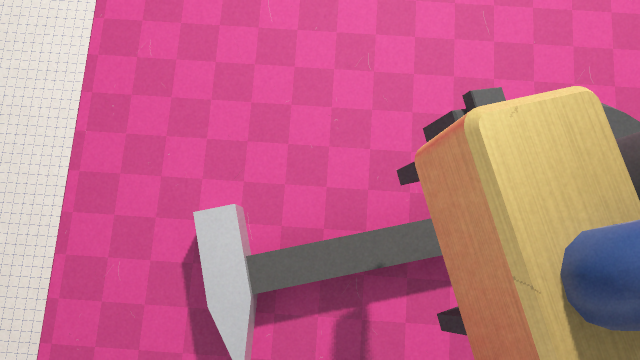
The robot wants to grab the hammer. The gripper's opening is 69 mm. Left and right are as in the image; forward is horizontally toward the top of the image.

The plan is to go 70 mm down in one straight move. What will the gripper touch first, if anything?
The table
